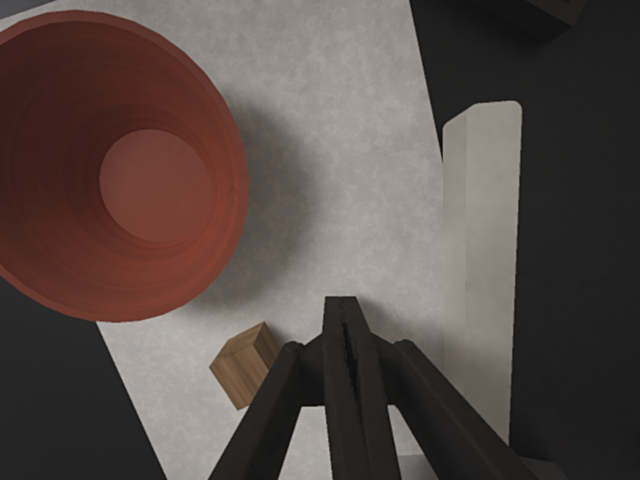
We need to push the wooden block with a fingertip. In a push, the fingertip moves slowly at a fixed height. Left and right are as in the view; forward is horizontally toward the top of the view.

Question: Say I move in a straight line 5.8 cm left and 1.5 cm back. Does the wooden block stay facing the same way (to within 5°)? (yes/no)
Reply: no

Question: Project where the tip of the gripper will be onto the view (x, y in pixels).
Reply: (235, 340)
